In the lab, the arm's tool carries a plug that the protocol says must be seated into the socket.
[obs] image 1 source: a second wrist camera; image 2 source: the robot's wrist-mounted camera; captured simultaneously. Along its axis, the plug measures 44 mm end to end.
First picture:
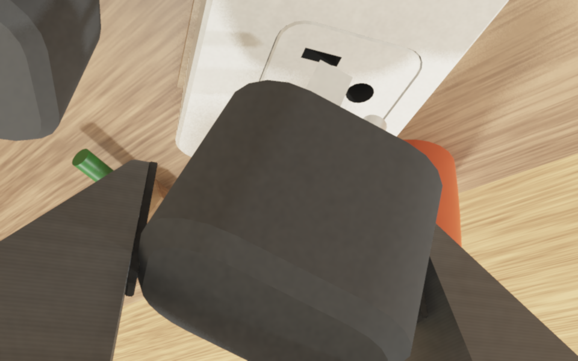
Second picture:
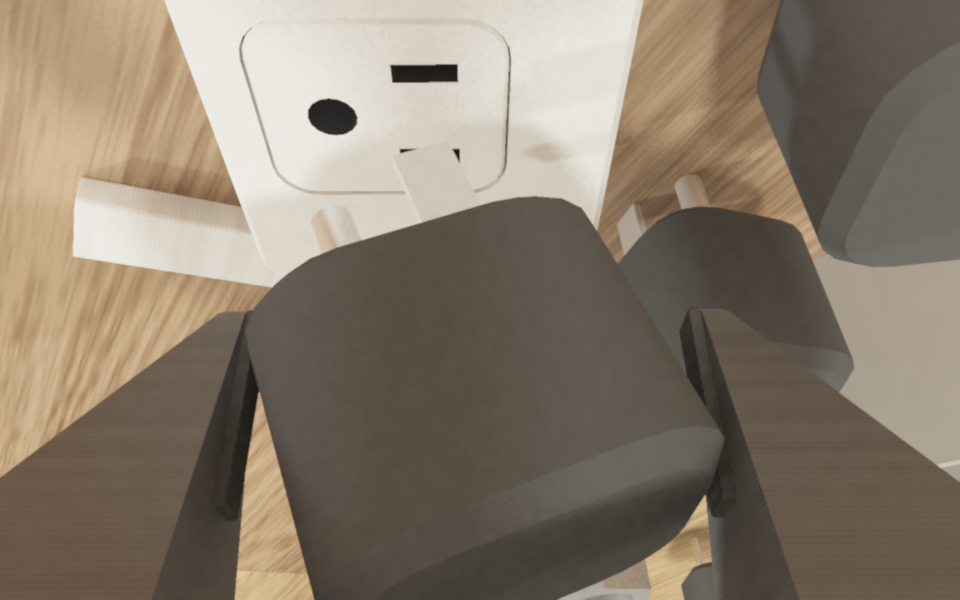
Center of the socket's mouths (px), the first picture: (333, 86)
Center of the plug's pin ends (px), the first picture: (346, 108)
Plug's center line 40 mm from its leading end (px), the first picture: (266, 298)
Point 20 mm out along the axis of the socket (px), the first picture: (340, 167)
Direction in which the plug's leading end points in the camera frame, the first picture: [0.34, -0.72, 0.61]
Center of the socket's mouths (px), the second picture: (383, 117)
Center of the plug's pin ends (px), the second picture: (380, 203)
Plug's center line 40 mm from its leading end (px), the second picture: (517, 524)
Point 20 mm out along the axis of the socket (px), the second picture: (371, 254)
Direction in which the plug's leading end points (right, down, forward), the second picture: [-0.37, -0.76, 0.53]
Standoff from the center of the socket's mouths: 9.4 mm
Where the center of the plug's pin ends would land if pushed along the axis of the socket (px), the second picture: (385, 143)
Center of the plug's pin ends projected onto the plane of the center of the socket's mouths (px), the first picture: (342, 71)
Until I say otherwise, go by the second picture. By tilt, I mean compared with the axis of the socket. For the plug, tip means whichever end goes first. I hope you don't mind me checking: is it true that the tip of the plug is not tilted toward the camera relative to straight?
Yes
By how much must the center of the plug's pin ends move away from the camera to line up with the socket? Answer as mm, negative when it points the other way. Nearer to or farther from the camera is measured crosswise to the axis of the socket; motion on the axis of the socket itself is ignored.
-4.2
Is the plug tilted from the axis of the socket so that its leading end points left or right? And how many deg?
Left, 21°
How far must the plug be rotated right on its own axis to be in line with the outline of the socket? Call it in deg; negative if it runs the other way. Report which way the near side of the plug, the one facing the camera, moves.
0
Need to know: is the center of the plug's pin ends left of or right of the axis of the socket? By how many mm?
Right, 0.5 mm
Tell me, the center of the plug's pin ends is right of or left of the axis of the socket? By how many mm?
Right, 0.5 mm
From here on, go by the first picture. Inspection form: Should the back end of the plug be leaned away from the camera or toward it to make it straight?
The back end should be leaned 9° away from the camera.
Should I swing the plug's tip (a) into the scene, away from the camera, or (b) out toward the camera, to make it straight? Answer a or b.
b
